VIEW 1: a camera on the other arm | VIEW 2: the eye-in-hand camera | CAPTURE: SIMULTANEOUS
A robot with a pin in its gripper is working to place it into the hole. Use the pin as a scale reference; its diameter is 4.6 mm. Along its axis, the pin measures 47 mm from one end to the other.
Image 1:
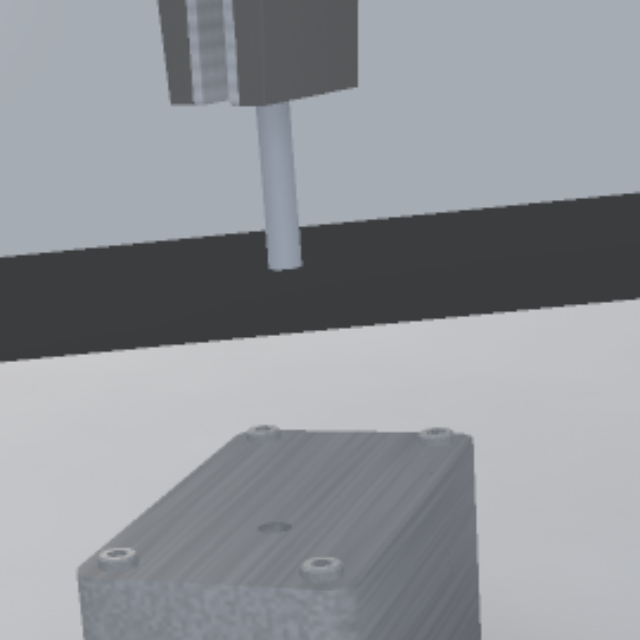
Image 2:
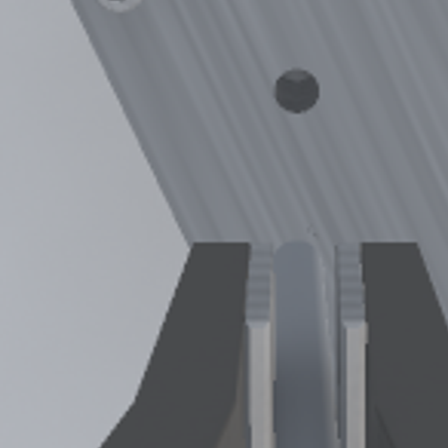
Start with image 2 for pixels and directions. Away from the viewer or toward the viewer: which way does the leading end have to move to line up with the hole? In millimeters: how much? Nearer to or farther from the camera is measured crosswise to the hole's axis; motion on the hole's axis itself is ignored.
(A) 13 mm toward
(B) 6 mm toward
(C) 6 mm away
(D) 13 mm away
B
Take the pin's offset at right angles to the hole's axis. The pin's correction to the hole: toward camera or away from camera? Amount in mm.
Toward camera, 6 mm.
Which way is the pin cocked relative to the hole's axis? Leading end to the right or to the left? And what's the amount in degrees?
1 degree left
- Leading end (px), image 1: (285, 266)
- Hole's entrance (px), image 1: (274, 527)
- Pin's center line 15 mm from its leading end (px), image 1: (276, 159)
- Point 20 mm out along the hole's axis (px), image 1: (265, 393)
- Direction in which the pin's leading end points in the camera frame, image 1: [0.11, 0.96, 0.27]
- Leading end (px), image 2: (297, 264)
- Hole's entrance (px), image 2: (296, 91)
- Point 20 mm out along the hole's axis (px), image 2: (297, 145)
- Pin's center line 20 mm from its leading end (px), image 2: (301, 355)
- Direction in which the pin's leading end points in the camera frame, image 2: [-0.02, -0.19, 0.98]
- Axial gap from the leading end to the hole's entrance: 37 mm
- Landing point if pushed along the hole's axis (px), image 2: (296, 143)
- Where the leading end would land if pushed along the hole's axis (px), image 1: (302, 516)
